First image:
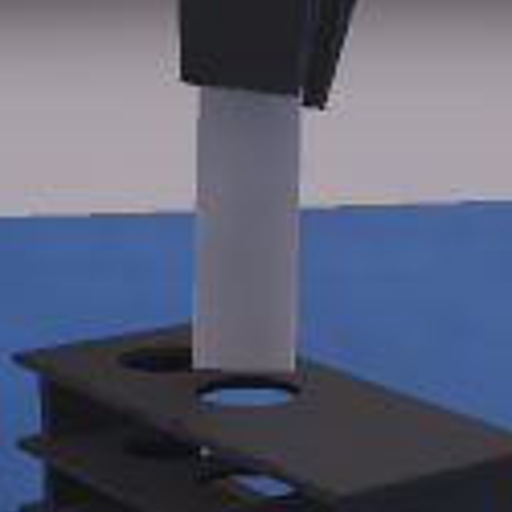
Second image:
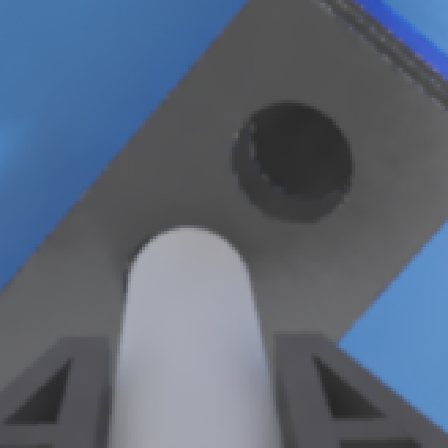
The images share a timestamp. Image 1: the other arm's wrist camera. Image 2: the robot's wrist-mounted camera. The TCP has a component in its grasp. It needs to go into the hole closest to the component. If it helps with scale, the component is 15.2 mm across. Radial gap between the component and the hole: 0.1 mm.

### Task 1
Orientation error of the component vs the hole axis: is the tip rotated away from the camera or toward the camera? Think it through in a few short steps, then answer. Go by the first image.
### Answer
If it were straight, the component would be seen about 75° from end-on
It's seen about 88° from end-on
Its tail end leans 88 - 75 = 13° away from the camera, so its tip points toward the camera
=> Toward

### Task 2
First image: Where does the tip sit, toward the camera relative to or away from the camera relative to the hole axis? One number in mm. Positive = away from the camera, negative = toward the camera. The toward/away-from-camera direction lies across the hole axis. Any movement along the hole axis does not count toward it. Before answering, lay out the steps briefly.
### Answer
The first image: tip at (243,368), hole at (247,390)
The second image: tip at (189,290), hole at (180,291)
Let g be the gap along the axis, d the offset away from the first image's camera, and s the offset to the right in the first image
s ≈ -0.6 mm
In the first image it looks 3.4 mm out along the axis: 0.96 g + 0.28 d = 3.4
In the second image it looks -0.7 mm out along the axis: 0.36 g - 0.72 d + 0.59 s = -0.7
Solving: g = 3.0 mm, d = 2.0 mm
=> 2.0

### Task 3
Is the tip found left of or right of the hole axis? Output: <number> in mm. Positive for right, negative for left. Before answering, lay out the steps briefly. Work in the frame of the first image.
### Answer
Tip at (243,368), hole at (247,390)
Gap along the axis ≈ 2.9 mm
Pushed straight in, it lands at (243,387)
Its miss has a component of 4.1 px left
Scale that way ≈ 6.81 px/mm
Offset = 4.1 / 6.81 = 0.6 mm
=> -0.6

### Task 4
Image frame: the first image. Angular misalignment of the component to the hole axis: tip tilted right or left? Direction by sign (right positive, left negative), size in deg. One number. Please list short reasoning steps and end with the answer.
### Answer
Tip at (243,368)
30 mm back along its center line: (248,163)
If it were straight, that would be at (241,165)
The difference has a component of 6.9 px right
At about 6.91 px/mm, that's 6.9 / 6.91 = 1.0 mm
Its tail end leans asin(1.0 / 30) = 2° that way, so its tip points left
=> -2
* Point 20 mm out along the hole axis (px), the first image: (246,257)
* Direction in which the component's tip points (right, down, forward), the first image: [-0.02, 1.00, 0.04]
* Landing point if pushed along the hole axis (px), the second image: (194,283)
